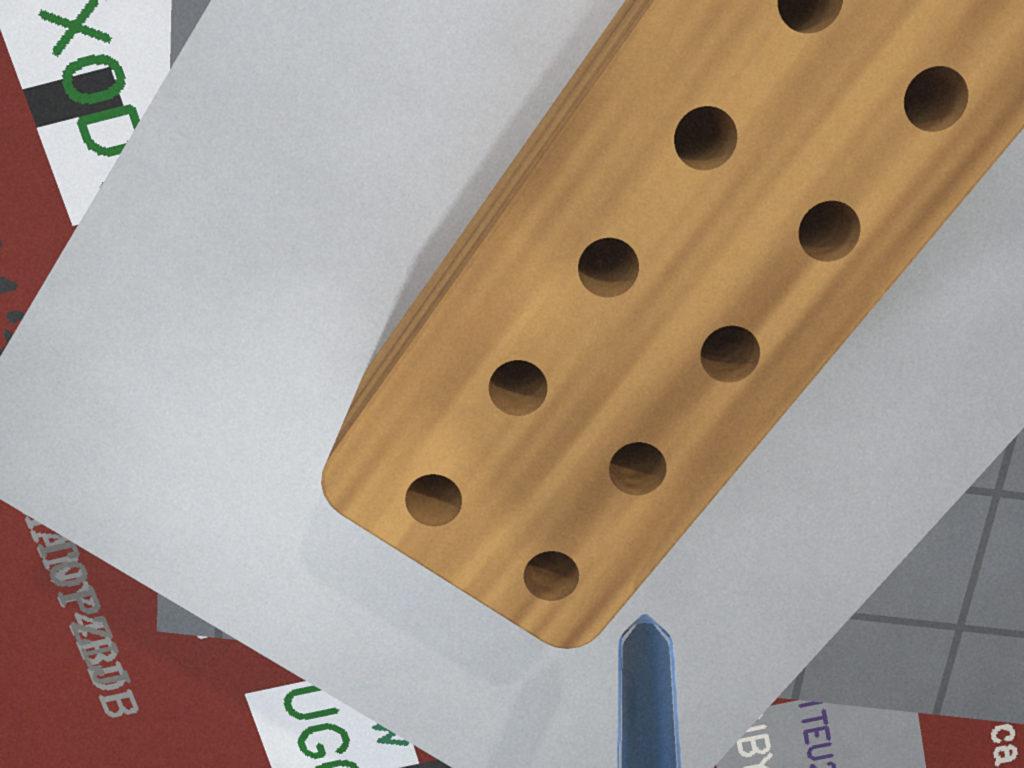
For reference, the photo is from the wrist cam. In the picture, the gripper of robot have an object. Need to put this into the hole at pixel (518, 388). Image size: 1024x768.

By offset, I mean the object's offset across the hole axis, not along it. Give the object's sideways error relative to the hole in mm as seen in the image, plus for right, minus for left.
+14.2 mm
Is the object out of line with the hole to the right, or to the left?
right
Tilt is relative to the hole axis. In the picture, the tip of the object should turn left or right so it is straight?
left
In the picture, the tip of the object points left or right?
right
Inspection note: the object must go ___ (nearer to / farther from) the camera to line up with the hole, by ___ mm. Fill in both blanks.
Nearer to, 38.5 mm
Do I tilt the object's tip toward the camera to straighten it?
No.
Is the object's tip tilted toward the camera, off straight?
Yes.
